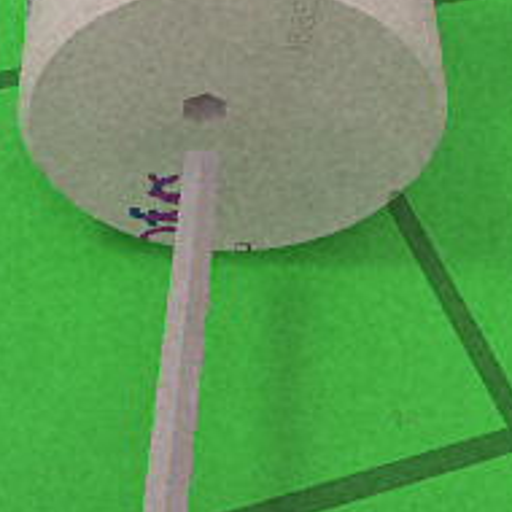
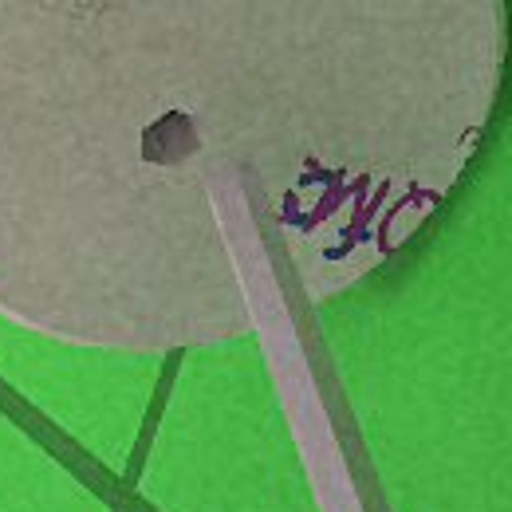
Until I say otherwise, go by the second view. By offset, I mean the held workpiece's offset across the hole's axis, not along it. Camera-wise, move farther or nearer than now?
Nearer
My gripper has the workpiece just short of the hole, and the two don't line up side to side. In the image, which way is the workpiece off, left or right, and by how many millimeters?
Right, 1.9 mm
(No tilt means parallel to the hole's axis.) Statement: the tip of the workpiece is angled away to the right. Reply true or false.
true
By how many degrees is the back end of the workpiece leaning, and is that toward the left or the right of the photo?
5.8°, toward the left.
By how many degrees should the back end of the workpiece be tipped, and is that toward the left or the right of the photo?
5.8°, toward the right.
